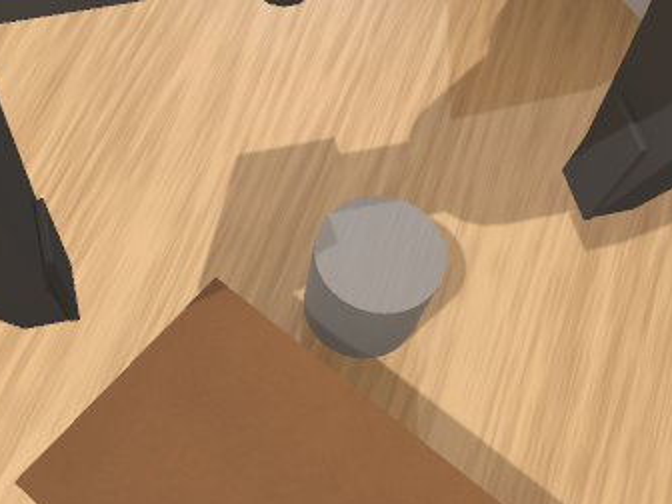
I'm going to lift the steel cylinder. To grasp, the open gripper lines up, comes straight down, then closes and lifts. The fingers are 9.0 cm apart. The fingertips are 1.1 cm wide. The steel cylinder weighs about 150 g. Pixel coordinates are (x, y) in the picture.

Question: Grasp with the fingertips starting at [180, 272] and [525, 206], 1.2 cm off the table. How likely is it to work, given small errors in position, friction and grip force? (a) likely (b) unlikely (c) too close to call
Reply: c
